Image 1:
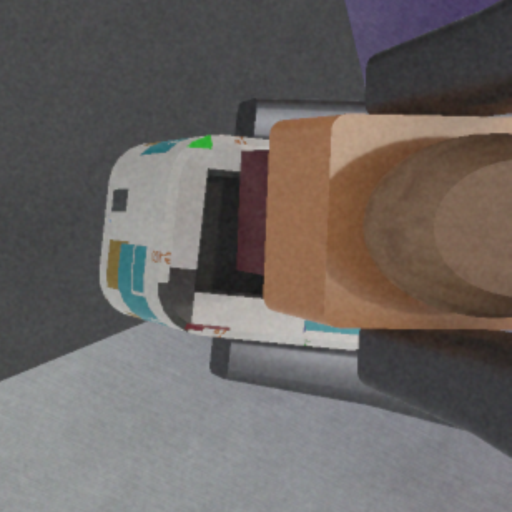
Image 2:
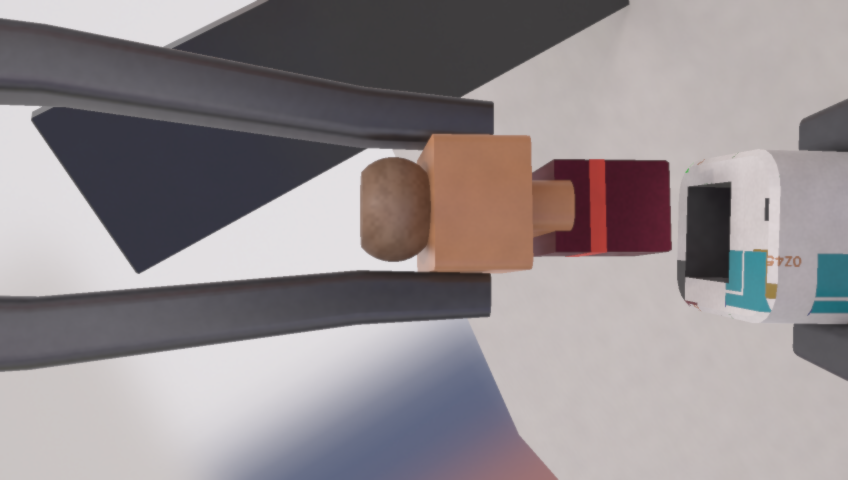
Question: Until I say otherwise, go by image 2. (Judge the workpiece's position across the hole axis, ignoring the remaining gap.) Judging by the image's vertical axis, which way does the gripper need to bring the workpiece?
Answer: Down

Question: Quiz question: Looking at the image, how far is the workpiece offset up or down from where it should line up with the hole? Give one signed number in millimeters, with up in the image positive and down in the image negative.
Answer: +4.3 mm

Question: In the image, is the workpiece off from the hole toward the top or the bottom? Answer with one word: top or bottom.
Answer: top

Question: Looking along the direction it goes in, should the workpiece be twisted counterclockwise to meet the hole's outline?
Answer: No.

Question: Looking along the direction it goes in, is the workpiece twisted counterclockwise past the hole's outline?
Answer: Yes.

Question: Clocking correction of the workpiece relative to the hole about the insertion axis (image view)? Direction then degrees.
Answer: CW 5 deg
